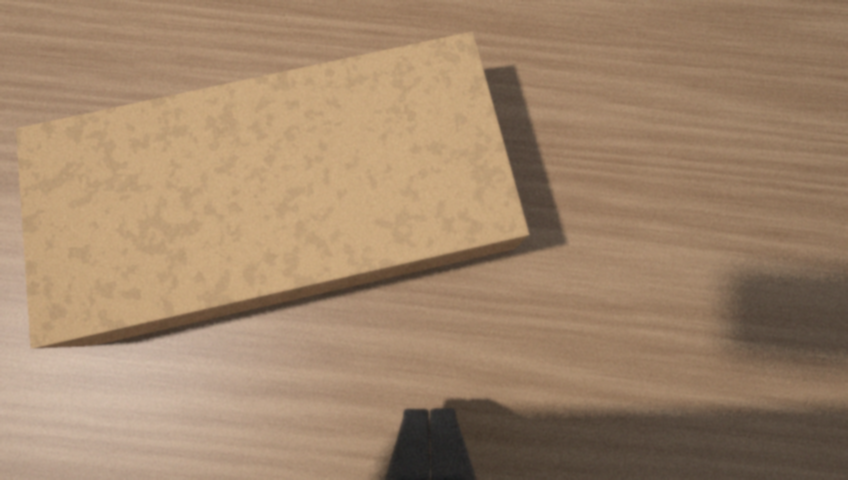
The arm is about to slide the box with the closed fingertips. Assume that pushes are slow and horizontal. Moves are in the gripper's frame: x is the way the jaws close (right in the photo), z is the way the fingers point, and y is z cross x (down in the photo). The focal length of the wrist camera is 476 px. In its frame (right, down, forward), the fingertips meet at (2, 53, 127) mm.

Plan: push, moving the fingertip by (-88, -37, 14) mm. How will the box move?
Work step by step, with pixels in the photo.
The push goes from (429, 436) to (117, 294).
In the photo, it goes mostly left.
The center of mass is at (277, 191).
The push's line passes below the center of mass.
Pushing left, below the center of mass, turns it clockwise.
Answer: It slides, and turns clockwise by about 15° (seen from above).

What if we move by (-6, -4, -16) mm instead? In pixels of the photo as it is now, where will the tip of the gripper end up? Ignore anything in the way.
(405, 460)

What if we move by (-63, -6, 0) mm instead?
(192, 419)
